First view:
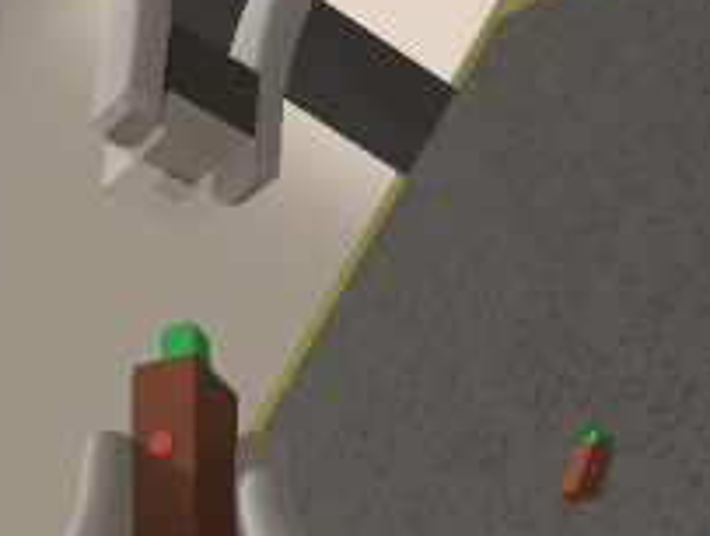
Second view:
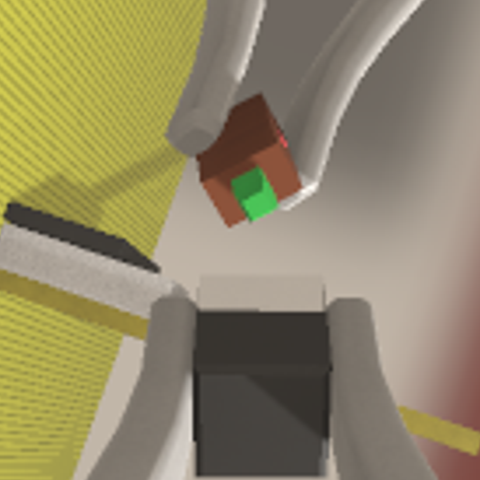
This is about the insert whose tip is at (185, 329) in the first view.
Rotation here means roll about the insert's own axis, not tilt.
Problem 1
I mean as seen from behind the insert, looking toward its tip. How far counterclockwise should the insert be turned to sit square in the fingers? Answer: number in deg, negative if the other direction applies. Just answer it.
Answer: -26
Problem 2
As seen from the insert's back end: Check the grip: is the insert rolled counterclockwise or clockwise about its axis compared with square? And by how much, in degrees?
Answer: 26° counterclockwise
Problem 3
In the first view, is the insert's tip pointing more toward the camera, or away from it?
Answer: Away
